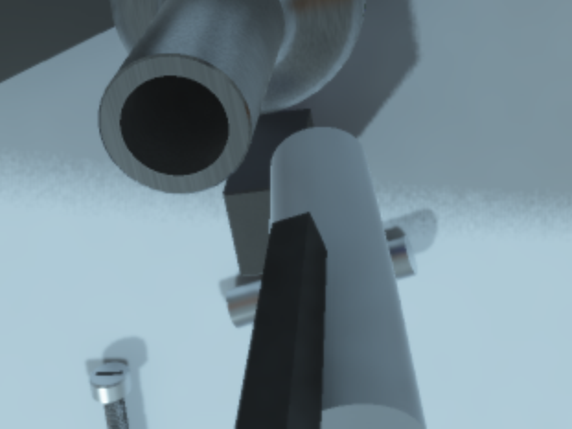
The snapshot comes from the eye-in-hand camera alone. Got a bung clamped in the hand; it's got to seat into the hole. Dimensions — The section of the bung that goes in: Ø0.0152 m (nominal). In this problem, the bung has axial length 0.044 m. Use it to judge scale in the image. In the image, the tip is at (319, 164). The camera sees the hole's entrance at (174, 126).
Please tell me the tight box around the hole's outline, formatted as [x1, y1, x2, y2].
[120, 75, 228, 175]
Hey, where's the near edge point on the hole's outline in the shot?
(188, 78)
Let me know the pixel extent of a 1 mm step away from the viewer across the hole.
6.2
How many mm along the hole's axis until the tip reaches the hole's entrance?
9.8 mm
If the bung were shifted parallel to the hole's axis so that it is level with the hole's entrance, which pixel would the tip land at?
(324, 133)
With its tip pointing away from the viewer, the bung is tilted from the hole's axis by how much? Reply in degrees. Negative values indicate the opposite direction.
-11
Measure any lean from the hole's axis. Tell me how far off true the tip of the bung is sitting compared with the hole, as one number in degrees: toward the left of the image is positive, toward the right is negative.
12°
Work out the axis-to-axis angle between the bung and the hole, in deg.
16°
